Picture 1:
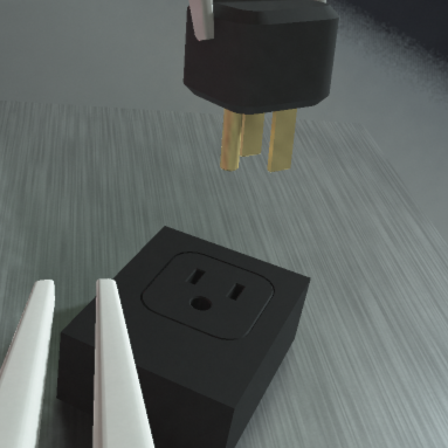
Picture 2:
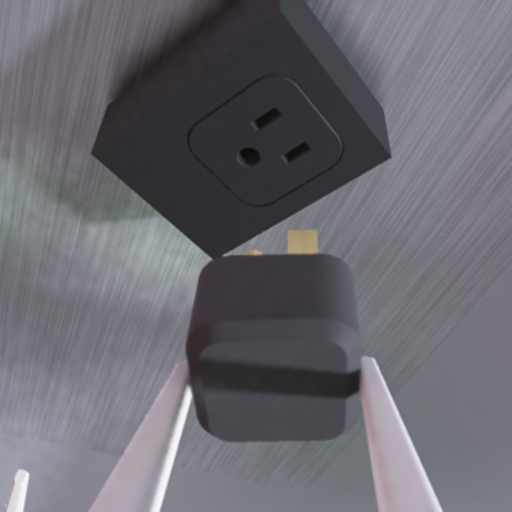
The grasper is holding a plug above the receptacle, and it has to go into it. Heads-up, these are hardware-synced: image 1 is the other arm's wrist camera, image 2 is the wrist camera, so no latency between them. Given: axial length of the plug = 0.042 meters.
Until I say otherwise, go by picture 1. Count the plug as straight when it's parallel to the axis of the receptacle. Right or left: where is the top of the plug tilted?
left
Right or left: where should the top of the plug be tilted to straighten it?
right
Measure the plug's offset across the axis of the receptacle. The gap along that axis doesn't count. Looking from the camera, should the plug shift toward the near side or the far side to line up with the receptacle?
Near side
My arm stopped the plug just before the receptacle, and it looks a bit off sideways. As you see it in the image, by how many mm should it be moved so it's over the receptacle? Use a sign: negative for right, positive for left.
+3.9 mm
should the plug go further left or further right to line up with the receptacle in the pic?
further left
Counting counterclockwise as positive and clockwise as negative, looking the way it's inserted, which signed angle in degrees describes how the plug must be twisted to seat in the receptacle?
35°
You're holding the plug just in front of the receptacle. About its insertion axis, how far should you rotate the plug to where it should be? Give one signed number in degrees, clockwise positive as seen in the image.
-35°
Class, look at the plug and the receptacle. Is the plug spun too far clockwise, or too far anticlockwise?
clockwise
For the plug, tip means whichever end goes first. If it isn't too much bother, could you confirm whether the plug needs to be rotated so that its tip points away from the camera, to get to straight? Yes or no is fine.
Yes
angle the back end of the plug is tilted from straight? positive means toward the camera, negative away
-7°
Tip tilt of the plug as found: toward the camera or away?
As found, the tip is tilted 7° toward the camera.
